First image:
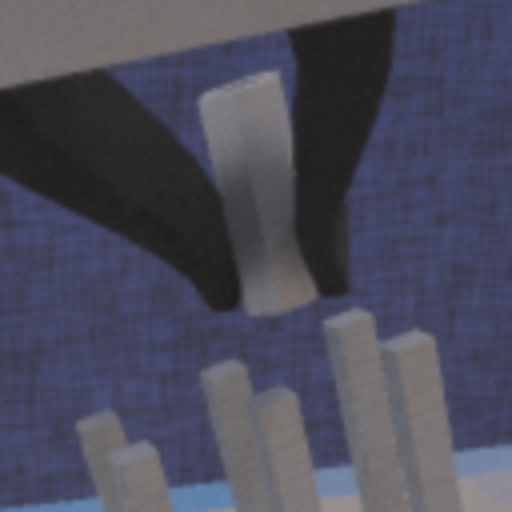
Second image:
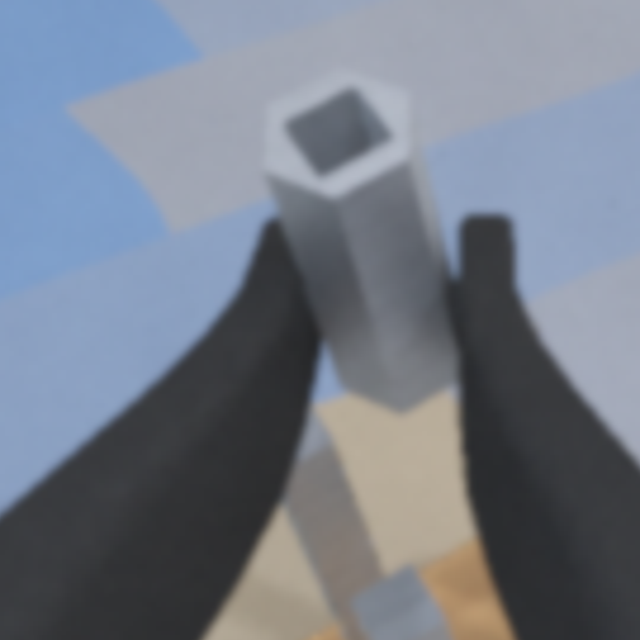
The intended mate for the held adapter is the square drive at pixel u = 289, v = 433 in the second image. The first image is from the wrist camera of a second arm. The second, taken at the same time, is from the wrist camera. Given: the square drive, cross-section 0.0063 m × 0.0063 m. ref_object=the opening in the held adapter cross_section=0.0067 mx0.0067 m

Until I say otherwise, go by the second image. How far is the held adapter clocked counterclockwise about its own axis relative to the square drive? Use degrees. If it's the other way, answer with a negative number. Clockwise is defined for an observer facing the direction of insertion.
0
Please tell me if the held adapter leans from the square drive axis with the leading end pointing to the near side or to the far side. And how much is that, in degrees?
0°
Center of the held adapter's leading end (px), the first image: (285, 301)
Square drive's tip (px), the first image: (222, 369)
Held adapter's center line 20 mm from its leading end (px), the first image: (257, 173)
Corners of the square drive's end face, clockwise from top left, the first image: (198, 372), (232, 358), (246, 365), (211, 380)
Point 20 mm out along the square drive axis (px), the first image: (191, 249)
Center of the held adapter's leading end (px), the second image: (403, 355)
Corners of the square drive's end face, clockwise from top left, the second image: (245, 426), (304, 392), (334, 441), (275, 476)
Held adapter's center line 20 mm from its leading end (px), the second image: (365, 226)
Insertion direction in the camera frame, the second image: [0.14, 0.64, 0.76]
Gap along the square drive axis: 7.6 mm
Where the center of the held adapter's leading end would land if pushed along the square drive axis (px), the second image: (416, 397)
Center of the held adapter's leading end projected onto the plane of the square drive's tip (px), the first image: (295, 346)
